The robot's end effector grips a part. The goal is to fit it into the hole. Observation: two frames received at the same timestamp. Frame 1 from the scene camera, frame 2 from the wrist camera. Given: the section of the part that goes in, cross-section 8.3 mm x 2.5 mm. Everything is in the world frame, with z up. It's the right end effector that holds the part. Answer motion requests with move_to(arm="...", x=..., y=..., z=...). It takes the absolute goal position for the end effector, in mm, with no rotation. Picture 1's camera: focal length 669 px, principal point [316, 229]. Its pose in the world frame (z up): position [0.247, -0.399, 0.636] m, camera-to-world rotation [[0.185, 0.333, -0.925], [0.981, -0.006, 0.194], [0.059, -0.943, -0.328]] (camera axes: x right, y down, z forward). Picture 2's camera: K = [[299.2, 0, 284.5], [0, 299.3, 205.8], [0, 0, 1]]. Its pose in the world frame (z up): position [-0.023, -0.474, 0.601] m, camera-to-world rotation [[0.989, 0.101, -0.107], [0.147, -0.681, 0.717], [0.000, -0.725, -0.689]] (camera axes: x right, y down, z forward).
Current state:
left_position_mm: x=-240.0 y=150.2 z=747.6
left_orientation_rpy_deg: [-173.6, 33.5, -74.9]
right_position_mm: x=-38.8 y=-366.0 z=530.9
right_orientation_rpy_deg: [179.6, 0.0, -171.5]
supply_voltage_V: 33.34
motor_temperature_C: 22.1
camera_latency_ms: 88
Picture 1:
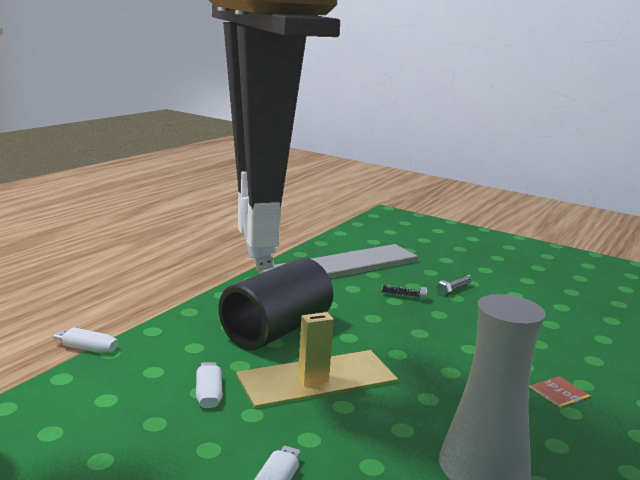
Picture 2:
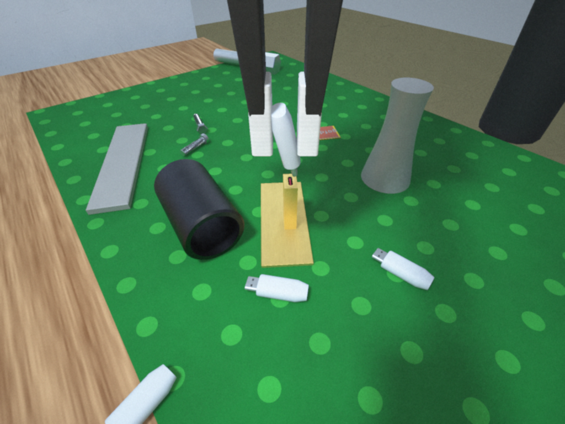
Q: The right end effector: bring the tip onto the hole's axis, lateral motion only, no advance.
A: move_to(arm="right", x=-44.2, y=-339.2, z=530.9)

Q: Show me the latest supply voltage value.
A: 33.34 V
